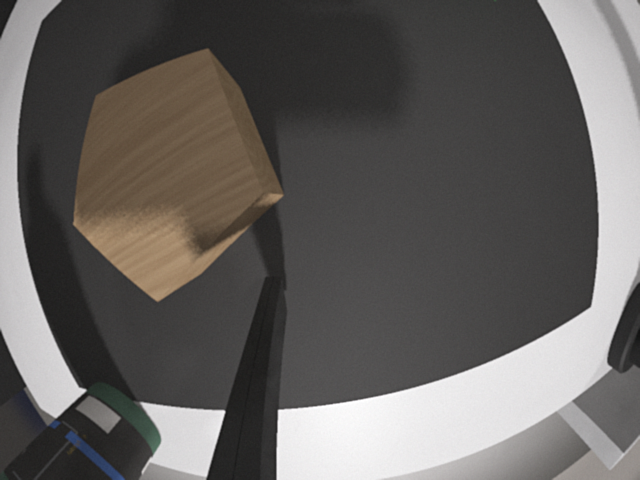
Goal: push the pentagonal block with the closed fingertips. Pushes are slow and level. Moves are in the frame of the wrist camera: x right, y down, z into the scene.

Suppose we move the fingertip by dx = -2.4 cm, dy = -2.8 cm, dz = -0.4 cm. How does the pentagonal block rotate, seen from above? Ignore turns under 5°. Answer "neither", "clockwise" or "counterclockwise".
neither
